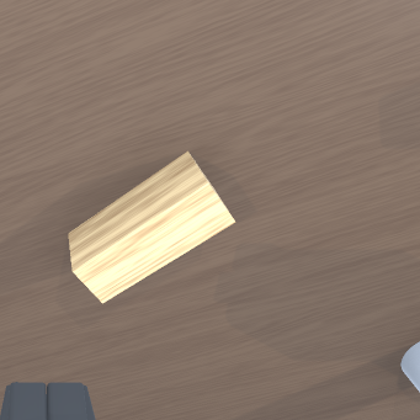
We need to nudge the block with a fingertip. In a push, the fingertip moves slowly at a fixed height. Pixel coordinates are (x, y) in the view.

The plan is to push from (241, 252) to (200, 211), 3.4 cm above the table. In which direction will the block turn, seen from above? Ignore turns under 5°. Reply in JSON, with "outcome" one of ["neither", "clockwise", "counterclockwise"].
{"outcome": "counterclockwise"}
